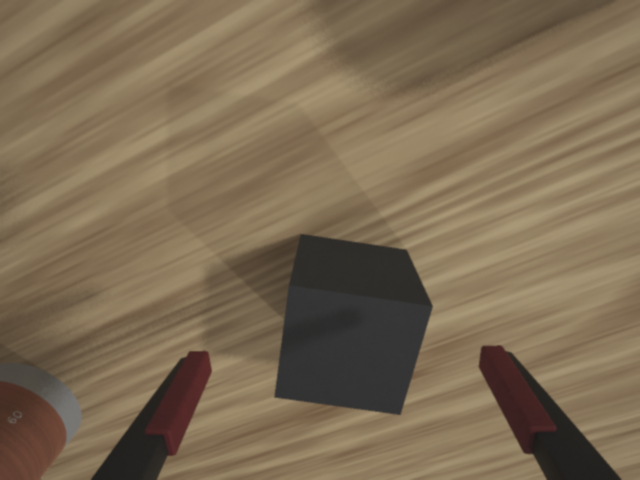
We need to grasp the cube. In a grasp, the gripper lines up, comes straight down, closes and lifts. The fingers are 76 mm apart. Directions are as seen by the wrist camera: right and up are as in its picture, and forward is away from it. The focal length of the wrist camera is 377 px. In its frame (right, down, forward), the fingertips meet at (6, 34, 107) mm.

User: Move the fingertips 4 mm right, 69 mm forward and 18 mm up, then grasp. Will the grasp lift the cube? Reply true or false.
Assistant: true

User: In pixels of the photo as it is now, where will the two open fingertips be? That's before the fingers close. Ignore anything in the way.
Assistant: (260, 275) and (423, 270)

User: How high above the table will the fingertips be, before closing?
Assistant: 25 mm

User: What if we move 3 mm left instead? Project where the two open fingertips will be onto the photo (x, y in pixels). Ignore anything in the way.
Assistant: (202, 361) and (469, 356)

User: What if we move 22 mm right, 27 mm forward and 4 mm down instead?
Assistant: (292, 348) and (508, 344)

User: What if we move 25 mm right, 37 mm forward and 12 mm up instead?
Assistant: (303, 299) and (504, 294)

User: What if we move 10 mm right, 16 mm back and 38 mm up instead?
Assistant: (232, 225) and (549, 214)
